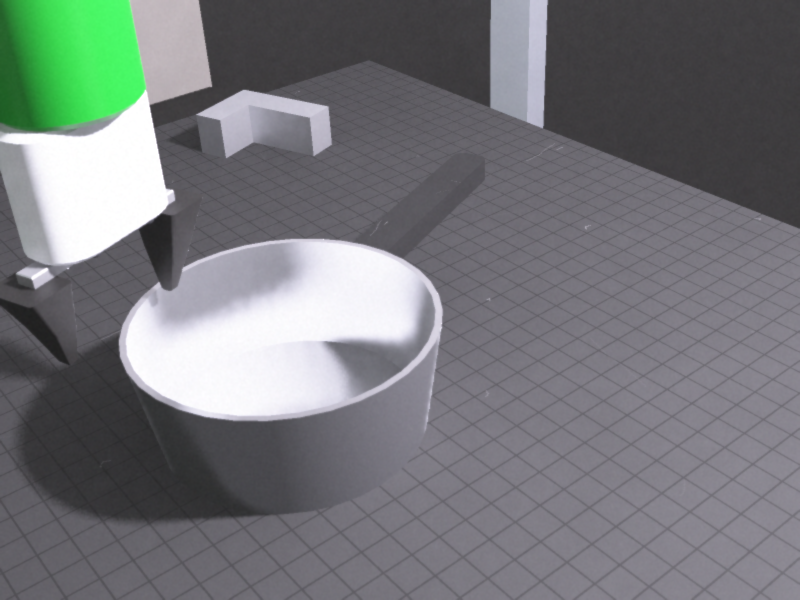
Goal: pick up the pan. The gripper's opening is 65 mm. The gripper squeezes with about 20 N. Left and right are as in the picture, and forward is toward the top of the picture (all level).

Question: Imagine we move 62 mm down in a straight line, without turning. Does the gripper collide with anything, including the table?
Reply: Yes
